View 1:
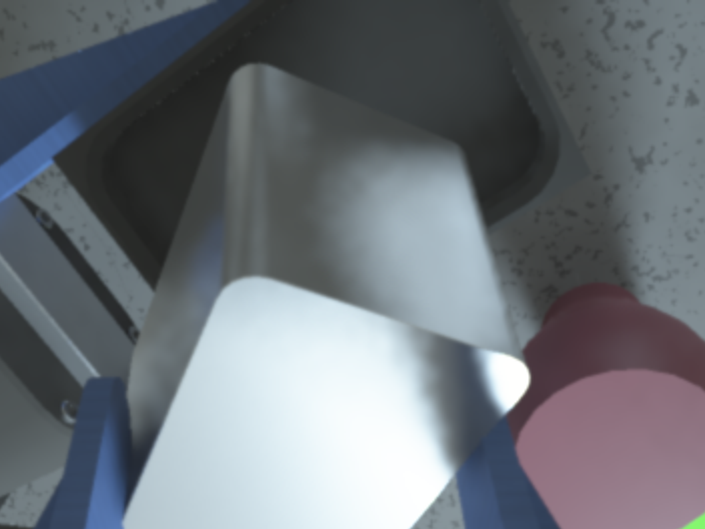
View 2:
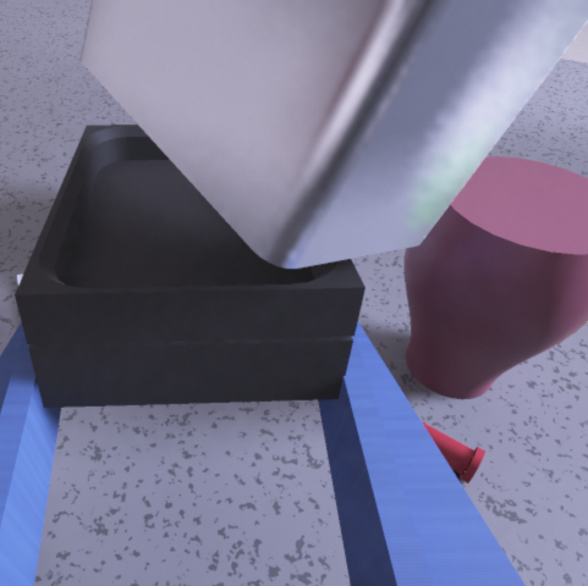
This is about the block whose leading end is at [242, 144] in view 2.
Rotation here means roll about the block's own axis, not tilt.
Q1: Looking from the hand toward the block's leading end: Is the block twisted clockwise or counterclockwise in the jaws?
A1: Clockwise

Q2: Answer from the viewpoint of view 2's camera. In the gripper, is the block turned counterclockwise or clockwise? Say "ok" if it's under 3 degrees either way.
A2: Clockwise
